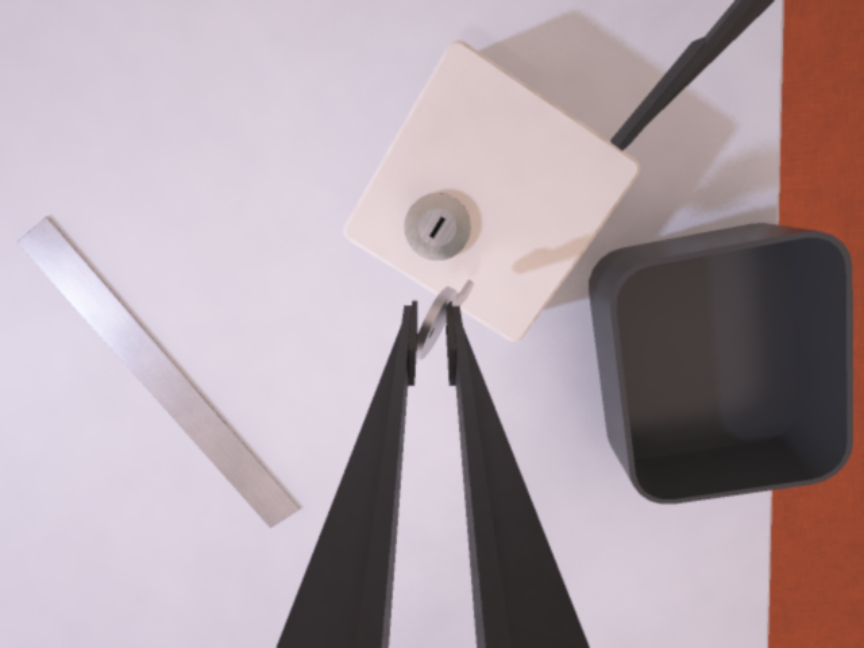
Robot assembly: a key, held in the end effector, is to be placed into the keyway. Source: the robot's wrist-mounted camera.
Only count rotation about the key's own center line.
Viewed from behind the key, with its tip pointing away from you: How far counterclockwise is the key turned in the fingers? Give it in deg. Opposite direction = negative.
-20
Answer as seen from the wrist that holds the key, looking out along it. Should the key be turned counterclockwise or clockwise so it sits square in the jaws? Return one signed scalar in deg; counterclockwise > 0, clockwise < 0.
20
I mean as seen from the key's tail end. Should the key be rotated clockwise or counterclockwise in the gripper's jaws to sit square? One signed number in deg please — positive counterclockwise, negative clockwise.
20
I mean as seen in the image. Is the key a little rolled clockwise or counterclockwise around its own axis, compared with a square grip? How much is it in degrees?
20° clockwise
